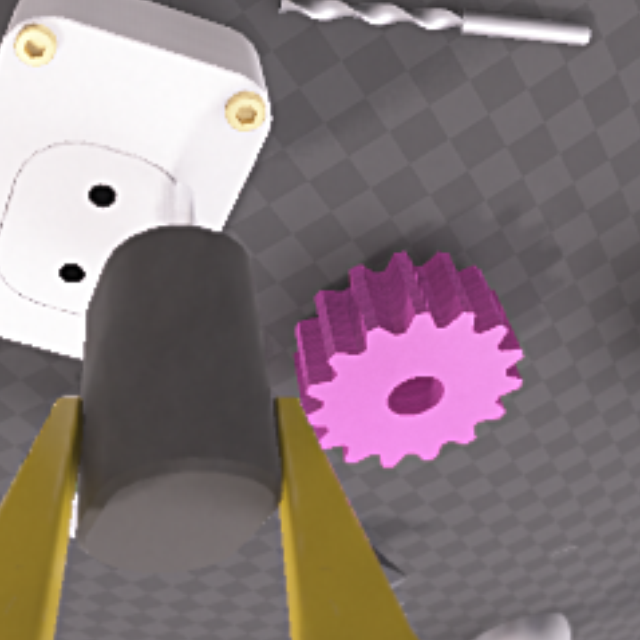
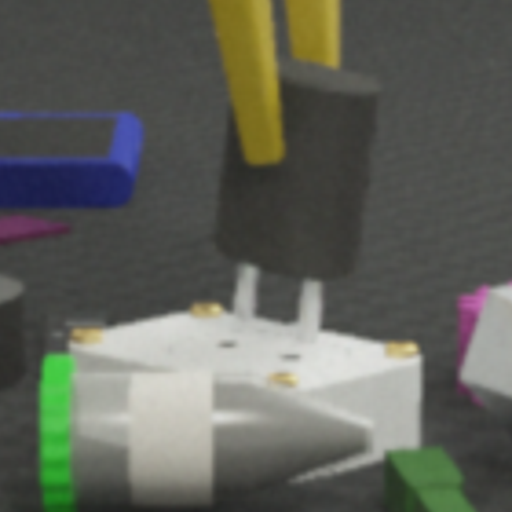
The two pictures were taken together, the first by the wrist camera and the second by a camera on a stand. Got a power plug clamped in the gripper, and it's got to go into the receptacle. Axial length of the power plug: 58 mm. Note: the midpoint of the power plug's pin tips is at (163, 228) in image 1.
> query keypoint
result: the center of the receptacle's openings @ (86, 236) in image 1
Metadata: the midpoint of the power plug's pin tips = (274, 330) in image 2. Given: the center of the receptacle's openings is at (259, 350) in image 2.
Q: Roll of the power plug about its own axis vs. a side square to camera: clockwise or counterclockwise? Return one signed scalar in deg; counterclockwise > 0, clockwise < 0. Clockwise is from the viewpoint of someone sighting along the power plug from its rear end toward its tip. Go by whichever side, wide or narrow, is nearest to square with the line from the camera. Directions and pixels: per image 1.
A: -20
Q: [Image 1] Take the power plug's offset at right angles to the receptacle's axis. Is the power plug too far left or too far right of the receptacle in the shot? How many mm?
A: Right, 14 mm
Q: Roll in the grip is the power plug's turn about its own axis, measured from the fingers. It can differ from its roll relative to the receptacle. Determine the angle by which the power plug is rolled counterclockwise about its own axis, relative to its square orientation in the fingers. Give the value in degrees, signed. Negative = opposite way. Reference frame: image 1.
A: -19
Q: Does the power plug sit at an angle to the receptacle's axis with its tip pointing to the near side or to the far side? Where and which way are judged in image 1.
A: Near side
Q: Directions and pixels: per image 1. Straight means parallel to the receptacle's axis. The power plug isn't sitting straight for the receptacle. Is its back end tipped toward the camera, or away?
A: Away
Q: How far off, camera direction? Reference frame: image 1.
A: 4 mm too close to the camera.
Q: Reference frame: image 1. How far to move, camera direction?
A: 4 mm away from the camera.
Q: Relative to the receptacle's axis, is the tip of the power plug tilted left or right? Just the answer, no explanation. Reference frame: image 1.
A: Left
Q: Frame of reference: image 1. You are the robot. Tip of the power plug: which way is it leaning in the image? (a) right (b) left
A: b
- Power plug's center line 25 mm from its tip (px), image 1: (168, 338)
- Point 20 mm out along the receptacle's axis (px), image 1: (77, 309)
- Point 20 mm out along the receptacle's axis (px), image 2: (258, 259)
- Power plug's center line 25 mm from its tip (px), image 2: (289, 219)
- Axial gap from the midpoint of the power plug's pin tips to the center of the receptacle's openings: 0.1 cm
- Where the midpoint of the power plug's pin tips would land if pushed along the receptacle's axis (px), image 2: (274, 336)
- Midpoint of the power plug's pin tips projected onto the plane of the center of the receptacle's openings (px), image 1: (163, 224)
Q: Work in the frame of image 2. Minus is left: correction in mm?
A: -3 mm
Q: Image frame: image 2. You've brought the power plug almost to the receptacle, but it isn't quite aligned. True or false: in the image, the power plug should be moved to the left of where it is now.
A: True
